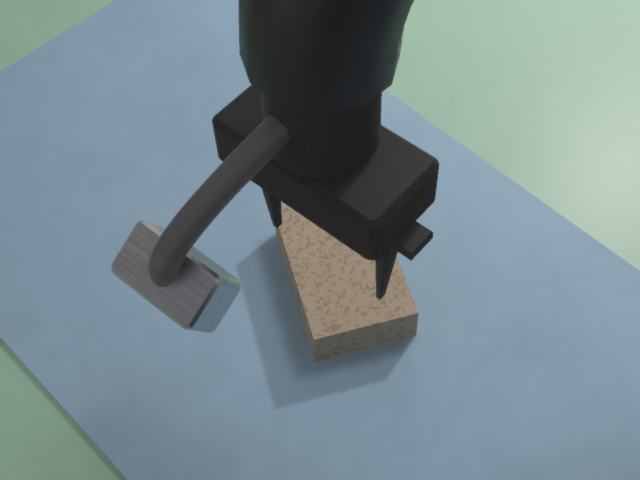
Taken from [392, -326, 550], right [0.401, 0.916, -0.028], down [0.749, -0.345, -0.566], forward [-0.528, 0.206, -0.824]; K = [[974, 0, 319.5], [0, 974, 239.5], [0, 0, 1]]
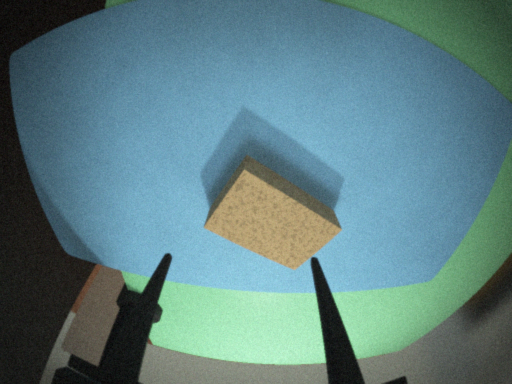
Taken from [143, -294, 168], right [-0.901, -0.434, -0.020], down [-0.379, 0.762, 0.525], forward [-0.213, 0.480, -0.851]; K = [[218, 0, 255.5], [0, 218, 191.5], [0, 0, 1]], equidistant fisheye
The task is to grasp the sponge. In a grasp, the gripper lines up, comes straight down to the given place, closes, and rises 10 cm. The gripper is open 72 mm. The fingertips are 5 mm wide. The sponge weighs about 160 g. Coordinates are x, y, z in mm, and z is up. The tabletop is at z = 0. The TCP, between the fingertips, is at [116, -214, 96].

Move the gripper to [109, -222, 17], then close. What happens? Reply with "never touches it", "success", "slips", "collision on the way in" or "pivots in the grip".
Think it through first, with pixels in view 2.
Open fingertips: [214, 177] and [304, 177]
Their height above the table: 17 mm
Way in: clear.
The fingers overlap it by 12 mm from their tips.
They meet a corner or a slope.
That's too steep for friction to hold.
Answer: slips

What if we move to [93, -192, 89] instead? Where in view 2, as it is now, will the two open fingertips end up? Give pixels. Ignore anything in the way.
[203, 279] and [318, 280]

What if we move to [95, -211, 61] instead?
[216, 228] and [323, 229]
